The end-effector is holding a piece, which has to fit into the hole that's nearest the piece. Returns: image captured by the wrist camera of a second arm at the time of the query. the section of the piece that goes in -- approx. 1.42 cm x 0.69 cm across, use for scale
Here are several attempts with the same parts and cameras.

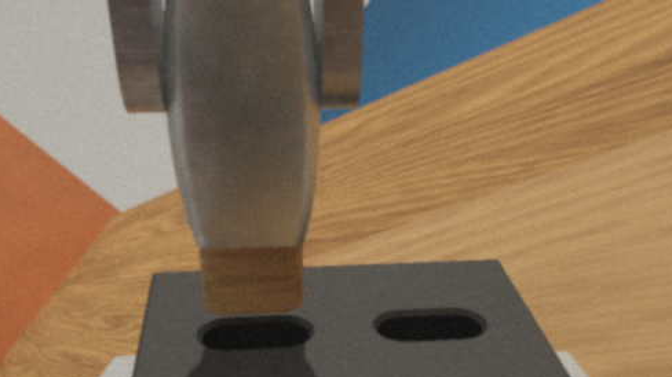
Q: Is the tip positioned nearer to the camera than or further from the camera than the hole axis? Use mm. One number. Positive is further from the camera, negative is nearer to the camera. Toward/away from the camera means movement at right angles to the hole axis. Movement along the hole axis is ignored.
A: 0
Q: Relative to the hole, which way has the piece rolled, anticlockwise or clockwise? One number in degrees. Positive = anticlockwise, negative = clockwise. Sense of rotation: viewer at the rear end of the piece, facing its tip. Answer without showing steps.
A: 0
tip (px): [254, 303]
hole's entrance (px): [255, 332]
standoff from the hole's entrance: 5 mm

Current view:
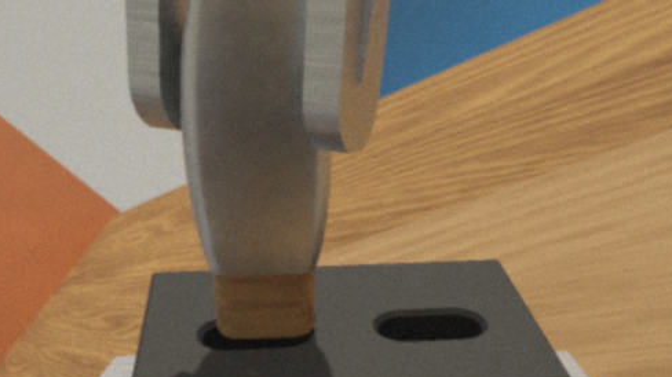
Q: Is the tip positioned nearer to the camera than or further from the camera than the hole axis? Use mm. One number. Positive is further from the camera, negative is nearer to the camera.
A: 1
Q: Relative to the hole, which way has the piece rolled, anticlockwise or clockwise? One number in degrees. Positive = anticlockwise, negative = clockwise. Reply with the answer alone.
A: -1
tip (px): [266, 326]
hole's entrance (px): [255, 332]
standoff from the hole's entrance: 0 mm

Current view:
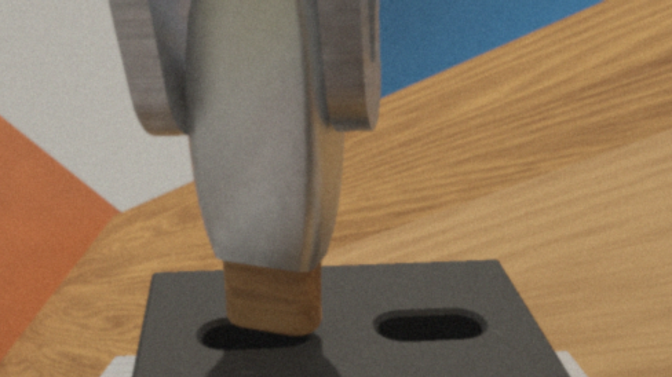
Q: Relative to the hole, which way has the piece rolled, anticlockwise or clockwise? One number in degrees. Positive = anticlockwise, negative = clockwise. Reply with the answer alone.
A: -24
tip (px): [273, 320]
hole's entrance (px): [255, 332]
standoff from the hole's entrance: 2 mm

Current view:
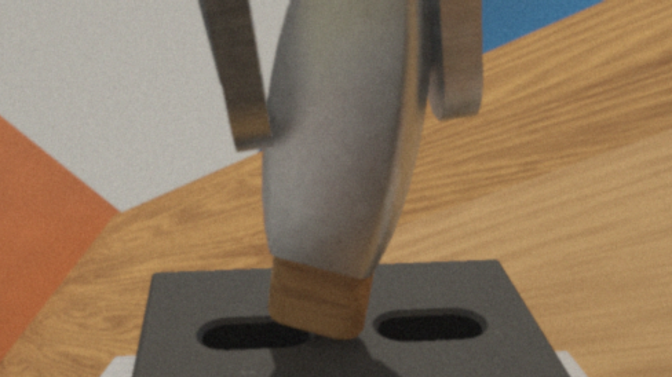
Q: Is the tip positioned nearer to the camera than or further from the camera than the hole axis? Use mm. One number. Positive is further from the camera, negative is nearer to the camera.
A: -2
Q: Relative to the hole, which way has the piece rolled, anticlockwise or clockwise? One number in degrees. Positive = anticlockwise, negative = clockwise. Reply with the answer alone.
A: -22
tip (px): [315, 320]
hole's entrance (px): [255, 332]
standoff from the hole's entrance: 2 mm

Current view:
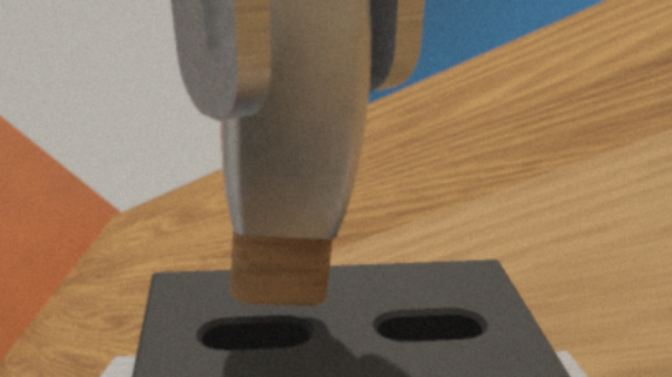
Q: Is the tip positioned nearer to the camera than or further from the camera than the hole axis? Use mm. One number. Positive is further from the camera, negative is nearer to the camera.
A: 3
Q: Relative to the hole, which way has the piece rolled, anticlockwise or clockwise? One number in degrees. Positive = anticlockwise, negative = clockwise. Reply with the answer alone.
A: 4
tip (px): [278, 296]
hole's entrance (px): [255, 332]
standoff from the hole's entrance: 4 mm

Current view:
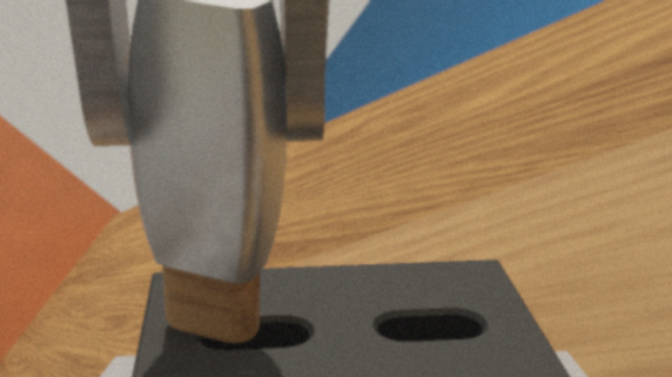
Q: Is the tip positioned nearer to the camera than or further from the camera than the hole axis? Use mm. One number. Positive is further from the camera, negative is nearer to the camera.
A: 2
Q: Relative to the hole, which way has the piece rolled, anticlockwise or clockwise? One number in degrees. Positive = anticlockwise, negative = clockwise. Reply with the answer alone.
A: -25
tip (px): [212, 324]
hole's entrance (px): [255, 332]
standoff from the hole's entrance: 1 mm

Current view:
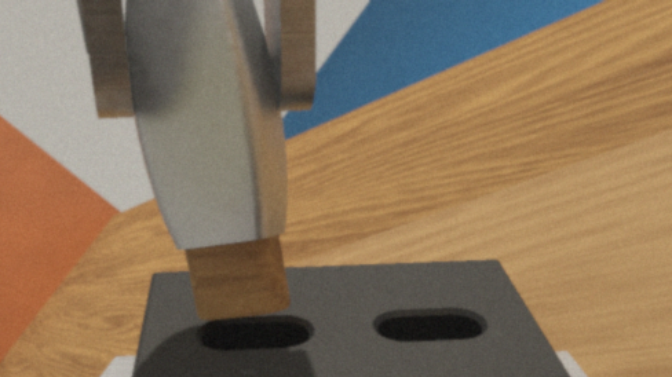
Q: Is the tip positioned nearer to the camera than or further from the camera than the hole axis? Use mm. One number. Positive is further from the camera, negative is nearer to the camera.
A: 1
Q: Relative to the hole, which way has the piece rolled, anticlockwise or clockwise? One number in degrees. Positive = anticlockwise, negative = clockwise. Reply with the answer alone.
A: -23
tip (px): [244, 312]
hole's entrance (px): [255, 332]
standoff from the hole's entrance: 3 mm

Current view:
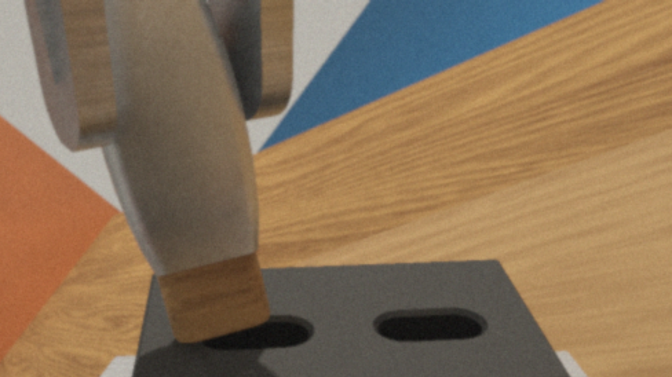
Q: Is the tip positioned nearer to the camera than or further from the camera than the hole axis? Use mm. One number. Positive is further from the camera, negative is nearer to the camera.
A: -1
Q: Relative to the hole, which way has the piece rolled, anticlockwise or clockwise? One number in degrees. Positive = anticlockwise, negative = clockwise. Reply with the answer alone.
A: 10
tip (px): [223, 327]
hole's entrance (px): [255, 332]
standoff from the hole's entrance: 1 mm
